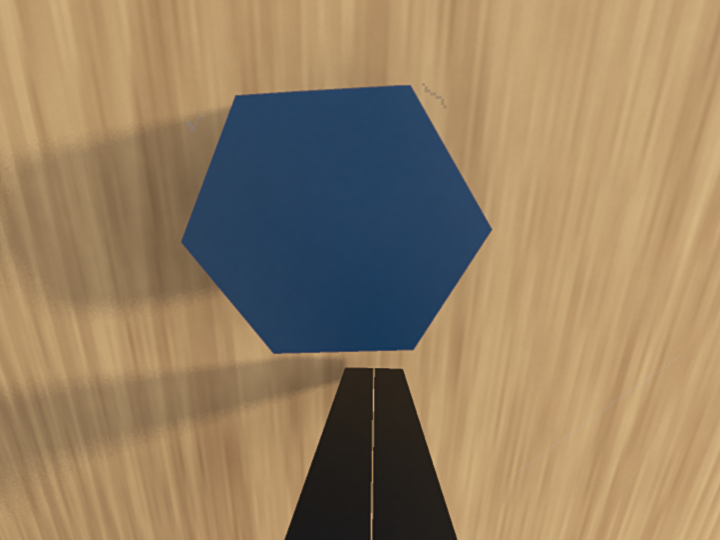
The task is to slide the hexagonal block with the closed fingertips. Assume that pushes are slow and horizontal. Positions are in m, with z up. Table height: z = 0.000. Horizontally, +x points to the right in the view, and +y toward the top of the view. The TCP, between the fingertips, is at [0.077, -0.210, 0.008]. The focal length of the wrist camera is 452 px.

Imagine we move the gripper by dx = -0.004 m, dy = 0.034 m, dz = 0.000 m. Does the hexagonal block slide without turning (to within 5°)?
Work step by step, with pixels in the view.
The push goes from [373, 376] to [357, 246].
In the view, it goes mostly up.
The center of mass is at [344, 199]. Projected to the push's height, it's at [348, 185].
The push's line passes through the center of mass.
Pushing up, through the center of mass, slides it with almost no turn.
Answer: Yes
